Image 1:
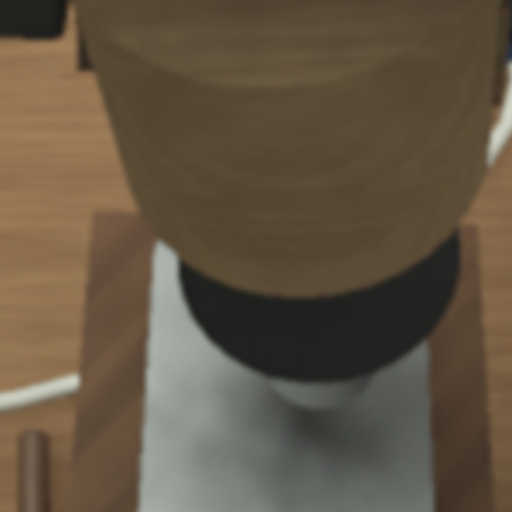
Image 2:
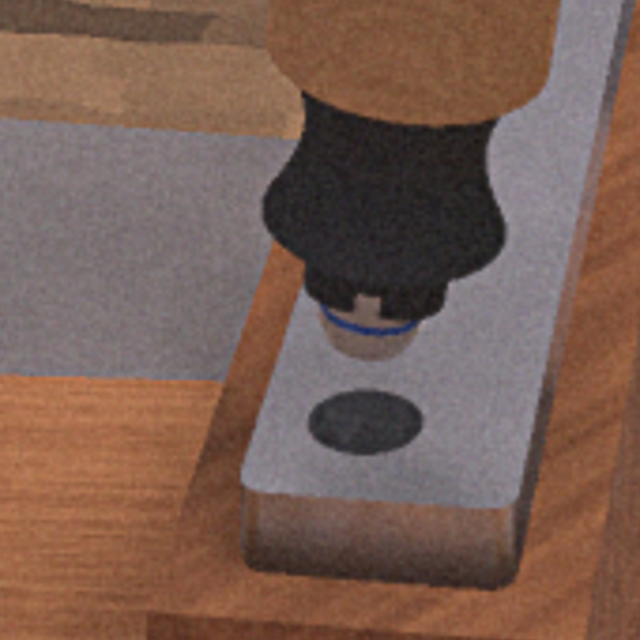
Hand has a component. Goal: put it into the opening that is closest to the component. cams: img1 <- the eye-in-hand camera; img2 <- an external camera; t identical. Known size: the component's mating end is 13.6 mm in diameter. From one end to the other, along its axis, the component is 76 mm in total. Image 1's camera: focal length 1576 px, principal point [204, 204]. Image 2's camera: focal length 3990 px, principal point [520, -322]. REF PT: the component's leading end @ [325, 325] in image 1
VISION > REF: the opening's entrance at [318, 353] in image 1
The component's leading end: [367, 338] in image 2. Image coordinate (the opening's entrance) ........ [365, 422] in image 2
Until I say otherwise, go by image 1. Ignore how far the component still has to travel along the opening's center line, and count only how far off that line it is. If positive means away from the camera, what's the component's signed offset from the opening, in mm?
-1.7 mm

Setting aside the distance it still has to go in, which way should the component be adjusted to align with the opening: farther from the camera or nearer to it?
Farther

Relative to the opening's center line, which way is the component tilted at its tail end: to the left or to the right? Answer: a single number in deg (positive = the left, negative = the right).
7
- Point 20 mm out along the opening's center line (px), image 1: [331, 280]
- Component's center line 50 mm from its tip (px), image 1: [299, 88]
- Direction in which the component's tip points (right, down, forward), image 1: [0.11, 0.51, 0.86]
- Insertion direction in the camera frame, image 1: [-0.01, 0.51, 0.86]
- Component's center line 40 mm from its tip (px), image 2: [405, 67]
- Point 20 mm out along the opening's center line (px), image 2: [364, 288]
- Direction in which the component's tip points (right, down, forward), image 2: [-0.13, 0.91, 0.40]
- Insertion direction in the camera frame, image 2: [-0.01, 0.92, 0.39]
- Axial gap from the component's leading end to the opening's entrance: 0.0115 m
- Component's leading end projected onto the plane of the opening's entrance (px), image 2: [368, 414]
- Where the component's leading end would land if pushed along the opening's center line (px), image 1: [318, 365]

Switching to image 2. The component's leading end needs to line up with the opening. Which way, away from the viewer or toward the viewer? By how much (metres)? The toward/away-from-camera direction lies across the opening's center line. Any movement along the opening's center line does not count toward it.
Toward, 0.0017 m

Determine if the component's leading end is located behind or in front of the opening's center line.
Behind
